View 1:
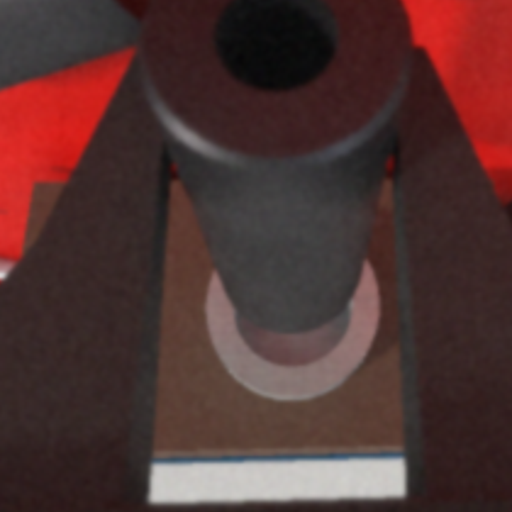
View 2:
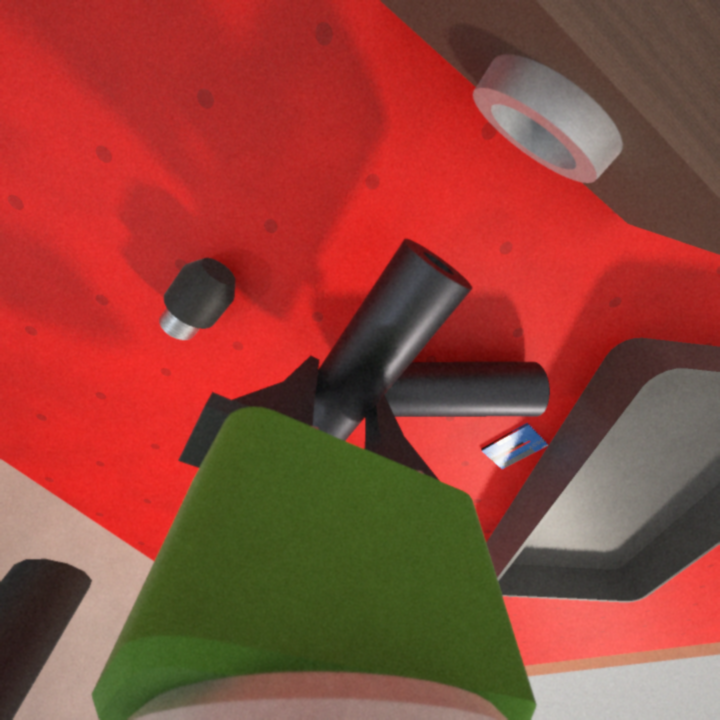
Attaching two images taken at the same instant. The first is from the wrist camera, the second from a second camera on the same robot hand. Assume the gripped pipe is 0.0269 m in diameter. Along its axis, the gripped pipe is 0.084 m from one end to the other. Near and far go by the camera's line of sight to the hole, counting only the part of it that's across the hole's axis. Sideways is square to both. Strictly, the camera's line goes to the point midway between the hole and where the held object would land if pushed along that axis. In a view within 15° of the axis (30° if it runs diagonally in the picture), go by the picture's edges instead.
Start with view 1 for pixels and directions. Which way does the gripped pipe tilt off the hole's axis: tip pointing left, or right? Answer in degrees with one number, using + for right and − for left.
0
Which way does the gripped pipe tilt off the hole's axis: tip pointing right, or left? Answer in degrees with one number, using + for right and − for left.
0
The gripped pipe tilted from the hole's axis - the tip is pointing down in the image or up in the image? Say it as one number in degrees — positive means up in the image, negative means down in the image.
0
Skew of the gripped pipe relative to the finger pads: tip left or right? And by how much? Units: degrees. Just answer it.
Right, 1°
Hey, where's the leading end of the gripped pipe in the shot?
(291, 257)
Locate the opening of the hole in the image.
(293, 302)
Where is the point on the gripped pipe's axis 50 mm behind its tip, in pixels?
(284, 161)
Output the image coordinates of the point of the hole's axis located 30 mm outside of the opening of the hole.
(292, 269)
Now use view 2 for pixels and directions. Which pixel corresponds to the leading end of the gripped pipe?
(438, 263)
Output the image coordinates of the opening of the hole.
(532, 138)
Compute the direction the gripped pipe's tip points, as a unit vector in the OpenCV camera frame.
[0.52, -0.71, -0.47]
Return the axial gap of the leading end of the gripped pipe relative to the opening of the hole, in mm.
39 mm
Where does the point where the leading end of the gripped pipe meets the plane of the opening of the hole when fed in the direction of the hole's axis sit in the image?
(532, 138)
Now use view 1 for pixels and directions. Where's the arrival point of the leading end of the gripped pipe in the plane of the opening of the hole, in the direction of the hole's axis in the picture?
(292, 302)
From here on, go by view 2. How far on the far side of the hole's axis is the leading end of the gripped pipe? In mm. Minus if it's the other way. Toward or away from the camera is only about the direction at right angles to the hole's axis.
0
